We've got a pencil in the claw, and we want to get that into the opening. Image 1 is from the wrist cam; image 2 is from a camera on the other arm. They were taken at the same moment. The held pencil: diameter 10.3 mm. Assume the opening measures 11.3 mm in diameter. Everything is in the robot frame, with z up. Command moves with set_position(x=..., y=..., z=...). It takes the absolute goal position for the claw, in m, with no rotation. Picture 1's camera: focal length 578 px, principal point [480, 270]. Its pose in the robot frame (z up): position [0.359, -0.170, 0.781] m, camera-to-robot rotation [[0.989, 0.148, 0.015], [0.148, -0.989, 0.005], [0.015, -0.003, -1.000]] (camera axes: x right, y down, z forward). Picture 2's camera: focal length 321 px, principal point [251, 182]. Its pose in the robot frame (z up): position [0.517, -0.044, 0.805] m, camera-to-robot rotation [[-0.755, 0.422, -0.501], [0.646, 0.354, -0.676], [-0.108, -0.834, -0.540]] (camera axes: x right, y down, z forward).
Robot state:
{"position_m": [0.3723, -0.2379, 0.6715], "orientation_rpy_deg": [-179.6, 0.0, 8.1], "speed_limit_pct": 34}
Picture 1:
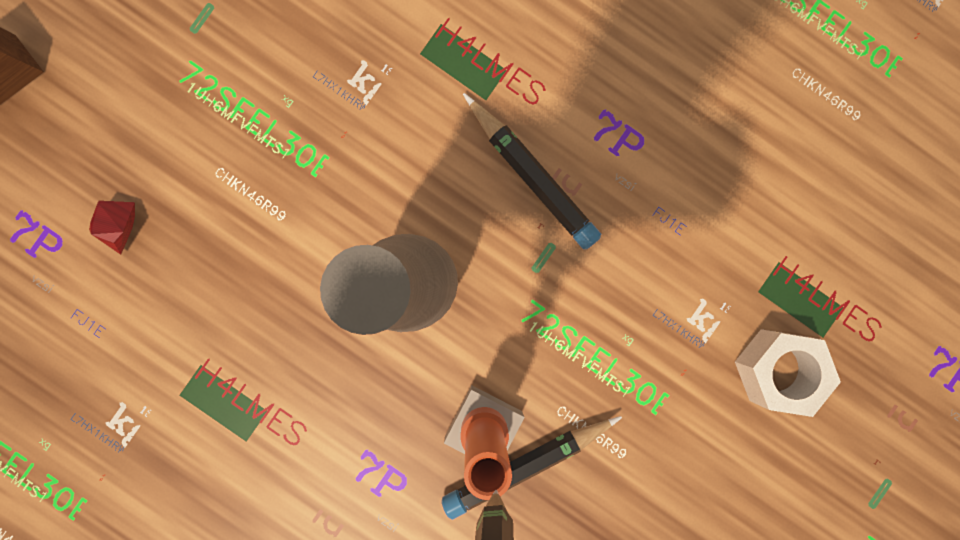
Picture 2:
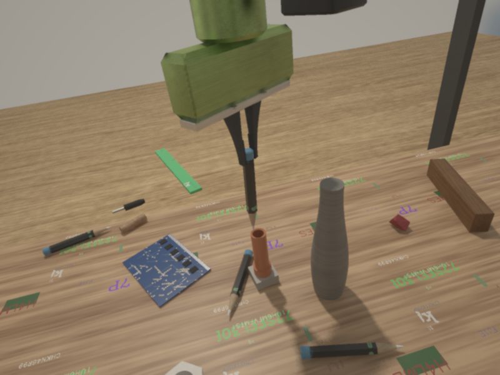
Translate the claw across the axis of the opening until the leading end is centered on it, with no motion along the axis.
set_position(x=0.3694, y=-0.2350, z=0.6715)
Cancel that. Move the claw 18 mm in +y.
set_position(x=0.3723, y=-0.2199, z=0.6715)
